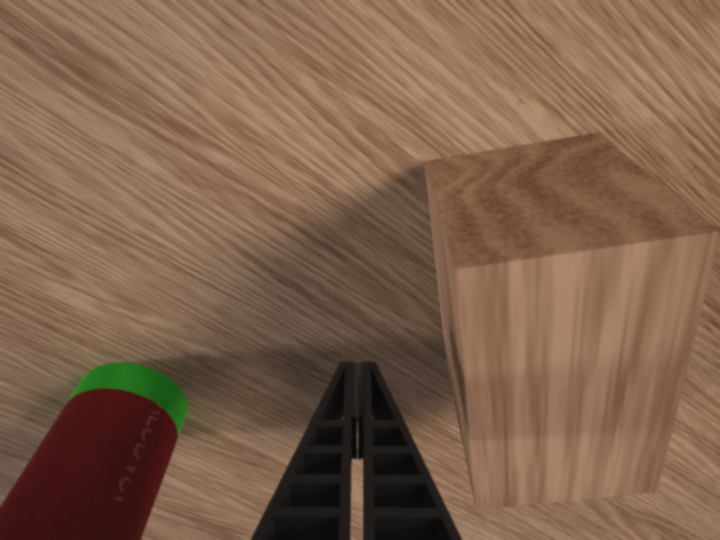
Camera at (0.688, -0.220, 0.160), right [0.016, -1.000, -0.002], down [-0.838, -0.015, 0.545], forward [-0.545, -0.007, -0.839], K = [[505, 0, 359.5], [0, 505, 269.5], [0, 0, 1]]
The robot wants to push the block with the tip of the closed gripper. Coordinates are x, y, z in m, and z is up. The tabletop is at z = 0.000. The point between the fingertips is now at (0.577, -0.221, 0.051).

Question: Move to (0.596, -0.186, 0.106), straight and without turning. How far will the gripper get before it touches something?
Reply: All the way
